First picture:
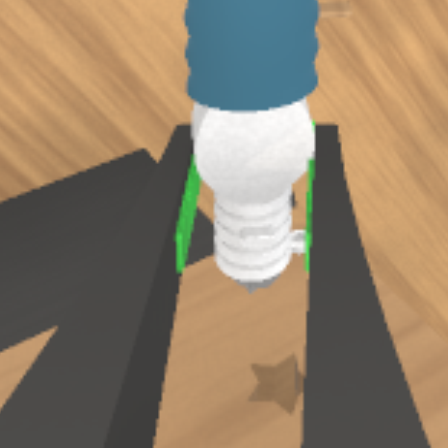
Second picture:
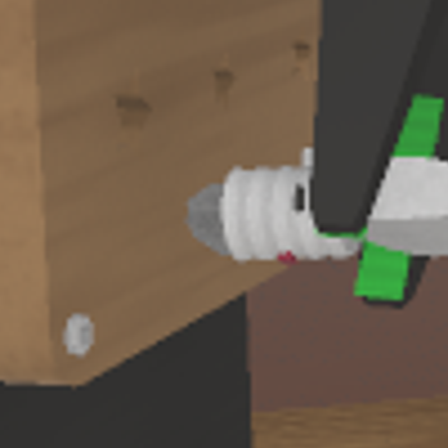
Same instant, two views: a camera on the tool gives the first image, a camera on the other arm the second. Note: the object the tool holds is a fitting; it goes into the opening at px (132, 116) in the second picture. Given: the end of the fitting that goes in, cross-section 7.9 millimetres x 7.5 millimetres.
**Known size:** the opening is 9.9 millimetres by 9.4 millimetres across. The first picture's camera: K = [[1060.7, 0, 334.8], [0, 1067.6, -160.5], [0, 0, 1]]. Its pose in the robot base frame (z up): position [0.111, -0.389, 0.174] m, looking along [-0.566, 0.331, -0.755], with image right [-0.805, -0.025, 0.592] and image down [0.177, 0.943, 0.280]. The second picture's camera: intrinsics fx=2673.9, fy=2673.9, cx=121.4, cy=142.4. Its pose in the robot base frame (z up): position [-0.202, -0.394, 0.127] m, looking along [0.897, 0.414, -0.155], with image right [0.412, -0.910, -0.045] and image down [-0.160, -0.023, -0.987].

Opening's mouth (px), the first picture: [280, 383]
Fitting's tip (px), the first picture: [253, 282]
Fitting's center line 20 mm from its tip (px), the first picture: [252, 164]
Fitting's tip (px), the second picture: [191, 216]
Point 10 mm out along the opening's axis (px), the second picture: [219, 118]
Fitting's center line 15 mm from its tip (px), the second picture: [328, 211]
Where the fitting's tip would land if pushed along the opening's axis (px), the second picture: [127, 214]
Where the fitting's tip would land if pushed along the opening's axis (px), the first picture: [253, 326]
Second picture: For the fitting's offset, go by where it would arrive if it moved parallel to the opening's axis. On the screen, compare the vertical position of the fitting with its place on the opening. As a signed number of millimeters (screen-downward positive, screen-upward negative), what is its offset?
+10 mm
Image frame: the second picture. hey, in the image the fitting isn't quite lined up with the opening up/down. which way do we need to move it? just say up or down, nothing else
up
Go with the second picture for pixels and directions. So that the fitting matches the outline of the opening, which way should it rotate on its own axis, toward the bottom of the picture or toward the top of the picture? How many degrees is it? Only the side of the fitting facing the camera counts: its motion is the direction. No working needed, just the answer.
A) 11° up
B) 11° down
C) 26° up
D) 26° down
D
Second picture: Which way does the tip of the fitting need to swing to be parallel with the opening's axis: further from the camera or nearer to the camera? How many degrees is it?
2° further
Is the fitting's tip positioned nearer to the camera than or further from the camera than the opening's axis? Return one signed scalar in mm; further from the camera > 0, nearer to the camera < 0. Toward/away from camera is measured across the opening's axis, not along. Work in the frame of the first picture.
+10
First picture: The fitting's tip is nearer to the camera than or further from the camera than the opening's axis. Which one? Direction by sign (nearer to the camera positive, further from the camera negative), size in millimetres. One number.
-10
